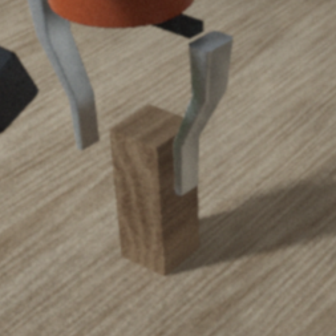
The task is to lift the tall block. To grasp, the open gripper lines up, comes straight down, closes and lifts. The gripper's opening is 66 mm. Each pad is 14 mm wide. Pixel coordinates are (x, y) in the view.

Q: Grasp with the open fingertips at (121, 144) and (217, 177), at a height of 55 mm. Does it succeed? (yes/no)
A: yes
